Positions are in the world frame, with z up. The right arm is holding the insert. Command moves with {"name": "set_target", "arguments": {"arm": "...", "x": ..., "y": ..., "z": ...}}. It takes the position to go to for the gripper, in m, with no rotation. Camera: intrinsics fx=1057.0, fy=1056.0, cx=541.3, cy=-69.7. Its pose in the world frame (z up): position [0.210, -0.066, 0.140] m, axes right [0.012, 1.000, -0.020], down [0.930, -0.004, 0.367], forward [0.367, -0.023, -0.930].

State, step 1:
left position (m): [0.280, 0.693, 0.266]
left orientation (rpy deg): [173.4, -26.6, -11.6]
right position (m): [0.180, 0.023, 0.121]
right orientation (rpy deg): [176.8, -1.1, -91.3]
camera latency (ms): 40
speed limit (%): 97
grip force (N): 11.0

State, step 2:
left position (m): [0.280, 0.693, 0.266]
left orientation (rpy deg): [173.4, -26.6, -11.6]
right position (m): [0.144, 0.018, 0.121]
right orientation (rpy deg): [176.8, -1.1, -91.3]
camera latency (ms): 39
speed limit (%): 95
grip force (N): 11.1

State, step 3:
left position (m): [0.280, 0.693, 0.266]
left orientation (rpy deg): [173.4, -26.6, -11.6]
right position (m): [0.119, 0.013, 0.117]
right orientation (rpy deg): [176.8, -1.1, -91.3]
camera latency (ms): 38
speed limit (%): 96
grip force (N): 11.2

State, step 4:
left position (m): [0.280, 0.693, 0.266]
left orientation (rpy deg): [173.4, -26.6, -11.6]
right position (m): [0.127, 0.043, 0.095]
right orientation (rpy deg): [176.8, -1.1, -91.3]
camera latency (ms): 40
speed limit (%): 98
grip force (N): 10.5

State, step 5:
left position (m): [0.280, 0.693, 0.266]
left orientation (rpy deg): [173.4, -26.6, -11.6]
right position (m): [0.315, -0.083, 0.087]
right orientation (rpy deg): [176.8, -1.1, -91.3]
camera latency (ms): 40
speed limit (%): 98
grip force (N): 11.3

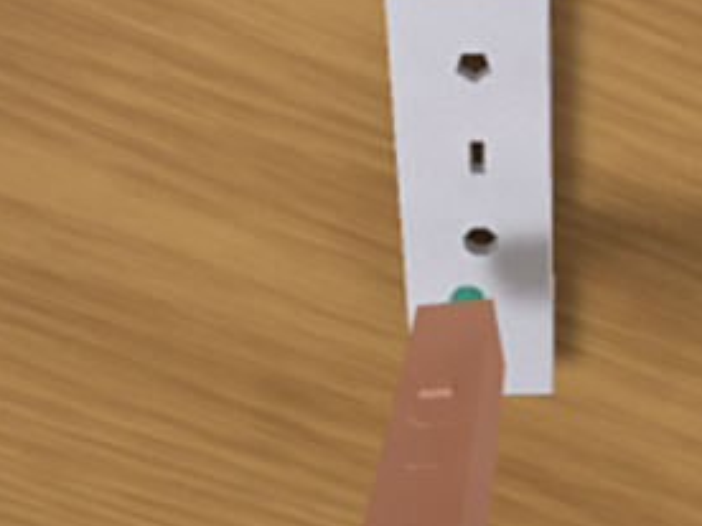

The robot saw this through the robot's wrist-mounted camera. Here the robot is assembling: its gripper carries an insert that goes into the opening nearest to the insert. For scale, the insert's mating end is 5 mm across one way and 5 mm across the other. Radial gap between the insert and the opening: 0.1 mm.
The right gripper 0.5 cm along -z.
{"name": "set_target", "arguments": {"arm": "right", "x": 0.315, "y": -0.083, "z": 0.082}}
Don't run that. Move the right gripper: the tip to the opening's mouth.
{"name": "set_target", "arguments": {"arm": "right", "x": 0.311, "y": -0.082, "z": 0.079}}
